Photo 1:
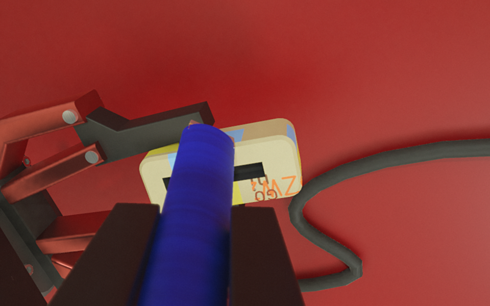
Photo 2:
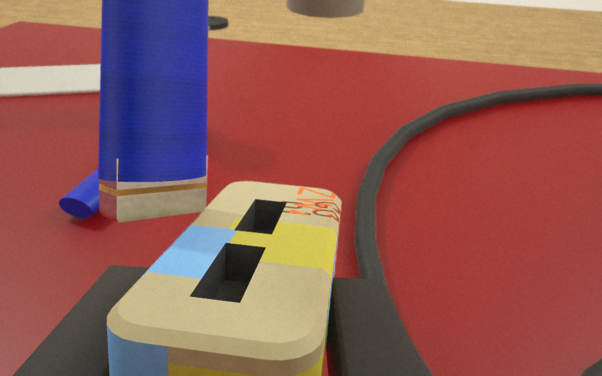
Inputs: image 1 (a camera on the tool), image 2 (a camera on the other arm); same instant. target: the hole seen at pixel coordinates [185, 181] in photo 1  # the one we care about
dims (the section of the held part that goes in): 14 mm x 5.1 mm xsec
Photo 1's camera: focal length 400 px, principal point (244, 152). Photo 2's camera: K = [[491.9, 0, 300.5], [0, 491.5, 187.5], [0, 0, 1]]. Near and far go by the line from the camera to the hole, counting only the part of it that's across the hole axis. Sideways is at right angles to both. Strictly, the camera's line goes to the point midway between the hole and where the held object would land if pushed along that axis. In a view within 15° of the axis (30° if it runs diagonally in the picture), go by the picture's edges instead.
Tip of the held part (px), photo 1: (209, 135)
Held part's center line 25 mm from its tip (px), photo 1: (204, 170)
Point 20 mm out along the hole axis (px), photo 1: (168, 216)
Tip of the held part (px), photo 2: (155, 213)
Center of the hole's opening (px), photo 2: (232, 269)
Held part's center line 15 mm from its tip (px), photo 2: (156, 108)
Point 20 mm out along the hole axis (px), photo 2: (237, 99)
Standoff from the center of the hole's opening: 1.0 mm
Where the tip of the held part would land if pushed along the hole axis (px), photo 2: (155, 219)
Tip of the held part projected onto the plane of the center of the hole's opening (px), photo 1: (210, 134)
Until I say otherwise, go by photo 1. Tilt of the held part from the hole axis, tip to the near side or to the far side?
Far side
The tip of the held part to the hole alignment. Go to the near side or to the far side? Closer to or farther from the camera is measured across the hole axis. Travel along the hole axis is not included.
Far side
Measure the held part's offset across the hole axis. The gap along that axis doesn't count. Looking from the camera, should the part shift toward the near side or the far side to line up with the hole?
Far side
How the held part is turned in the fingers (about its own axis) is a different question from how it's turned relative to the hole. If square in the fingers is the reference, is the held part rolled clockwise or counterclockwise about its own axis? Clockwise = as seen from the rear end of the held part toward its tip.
Clockwise
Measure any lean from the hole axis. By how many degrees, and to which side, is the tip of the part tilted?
5.2° to the left
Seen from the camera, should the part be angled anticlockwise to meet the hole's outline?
Yes
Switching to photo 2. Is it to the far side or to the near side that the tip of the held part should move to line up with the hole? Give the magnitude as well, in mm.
16.4 mm to the near side
